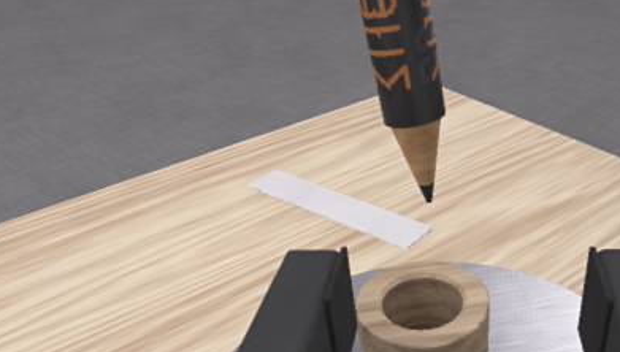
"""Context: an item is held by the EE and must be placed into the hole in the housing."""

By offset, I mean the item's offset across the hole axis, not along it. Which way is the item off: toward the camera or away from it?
Away from the camera, 4.5 mm.
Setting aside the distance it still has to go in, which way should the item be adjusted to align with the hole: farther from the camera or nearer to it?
Nearer
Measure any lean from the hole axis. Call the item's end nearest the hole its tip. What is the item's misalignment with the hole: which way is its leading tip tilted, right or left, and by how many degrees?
Right, 7 degrees
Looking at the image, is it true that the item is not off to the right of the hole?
No
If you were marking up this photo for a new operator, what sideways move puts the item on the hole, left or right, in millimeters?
Left, 3.1 mm
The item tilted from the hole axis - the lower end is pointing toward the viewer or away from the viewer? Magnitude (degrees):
6 degrees toward
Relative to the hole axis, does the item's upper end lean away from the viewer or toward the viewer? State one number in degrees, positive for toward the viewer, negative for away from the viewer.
-6
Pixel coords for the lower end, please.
(429, 201)
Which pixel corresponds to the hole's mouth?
(422, 299)
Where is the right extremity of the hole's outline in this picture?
(463, 297)
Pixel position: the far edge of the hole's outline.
(421, 274)
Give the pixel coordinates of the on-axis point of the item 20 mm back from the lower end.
(414, 115)
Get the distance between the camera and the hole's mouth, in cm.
14.9 cm
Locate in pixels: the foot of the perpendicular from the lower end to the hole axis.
(416, 212)
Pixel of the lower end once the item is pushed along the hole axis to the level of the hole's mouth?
(433, 288)
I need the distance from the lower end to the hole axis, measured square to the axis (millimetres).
5.5
